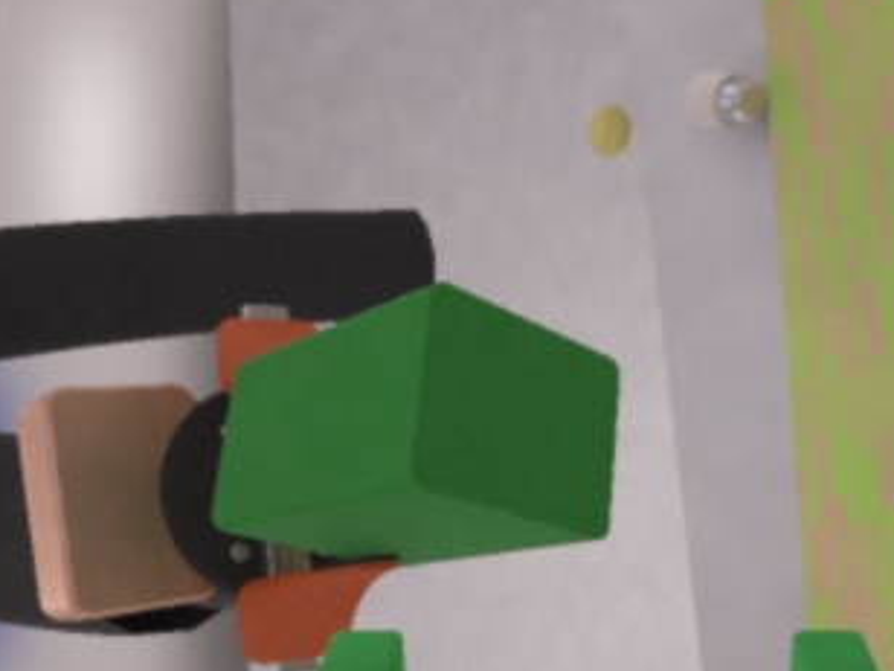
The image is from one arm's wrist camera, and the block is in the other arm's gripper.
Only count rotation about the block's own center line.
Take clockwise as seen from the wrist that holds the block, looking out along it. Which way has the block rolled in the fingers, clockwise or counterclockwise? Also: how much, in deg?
14.7° counterclockwise
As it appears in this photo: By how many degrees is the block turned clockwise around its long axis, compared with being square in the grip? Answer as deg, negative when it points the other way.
+14.7
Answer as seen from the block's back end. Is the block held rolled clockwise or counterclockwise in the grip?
Counterclockwise
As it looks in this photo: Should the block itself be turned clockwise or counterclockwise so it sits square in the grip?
Counterclockwise
